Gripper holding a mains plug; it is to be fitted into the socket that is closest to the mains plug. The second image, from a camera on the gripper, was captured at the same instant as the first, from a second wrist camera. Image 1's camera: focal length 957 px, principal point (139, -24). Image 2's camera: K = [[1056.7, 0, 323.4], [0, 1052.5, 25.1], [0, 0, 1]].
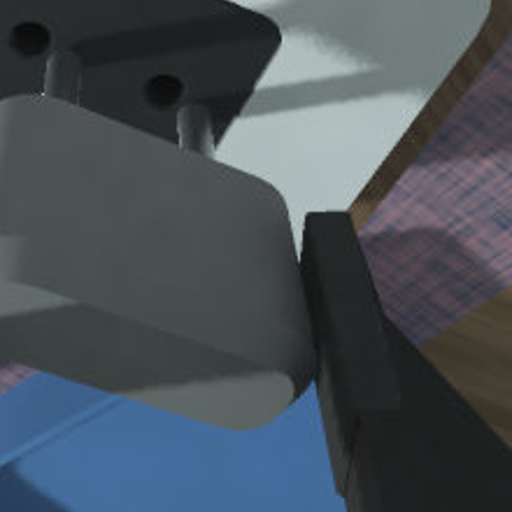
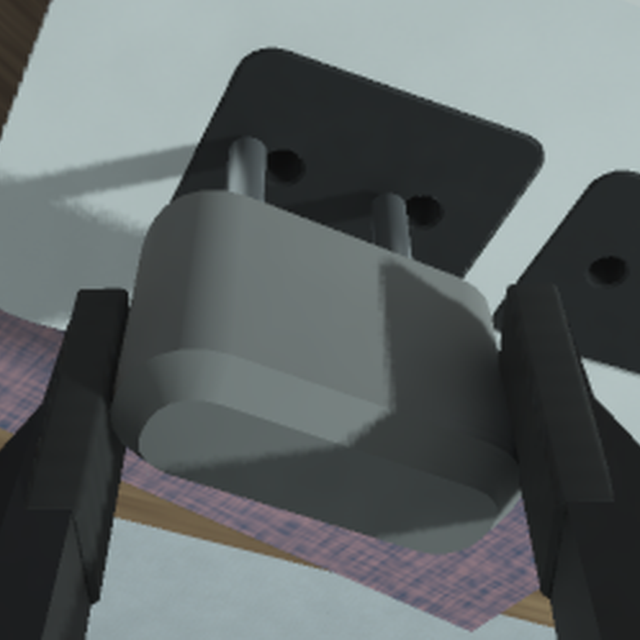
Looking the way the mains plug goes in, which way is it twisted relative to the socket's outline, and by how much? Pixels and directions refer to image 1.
Clockwise, 3°

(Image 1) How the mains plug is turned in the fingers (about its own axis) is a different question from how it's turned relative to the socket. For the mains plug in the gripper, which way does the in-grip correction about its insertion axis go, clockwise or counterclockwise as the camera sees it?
counterclockwise

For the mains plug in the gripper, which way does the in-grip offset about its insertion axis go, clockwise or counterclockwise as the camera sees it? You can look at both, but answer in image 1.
clockwise

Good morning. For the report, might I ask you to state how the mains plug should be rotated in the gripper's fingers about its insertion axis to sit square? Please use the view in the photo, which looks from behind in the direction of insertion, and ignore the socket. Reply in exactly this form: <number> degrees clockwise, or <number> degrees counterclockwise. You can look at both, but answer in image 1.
27 degrees counterclockwise

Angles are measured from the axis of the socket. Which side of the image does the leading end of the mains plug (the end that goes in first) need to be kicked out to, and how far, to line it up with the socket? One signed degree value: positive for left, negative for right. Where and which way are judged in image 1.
-2°

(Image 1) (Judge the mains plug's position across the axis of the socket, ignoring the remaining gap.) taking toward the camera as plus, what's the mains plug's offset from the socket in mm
-2.6 mm

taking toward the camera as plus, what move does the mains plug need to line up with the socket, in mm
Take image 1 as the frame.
+2.6 mm

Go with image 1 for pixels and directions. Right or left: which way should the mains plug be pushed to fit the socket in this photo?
It should be pushed to the left.

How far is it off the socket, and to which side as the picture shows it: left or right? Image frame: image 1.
4.3 mm to the right

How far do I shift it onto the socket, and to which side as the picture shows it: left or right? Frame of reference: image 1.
4.3 mm to the left
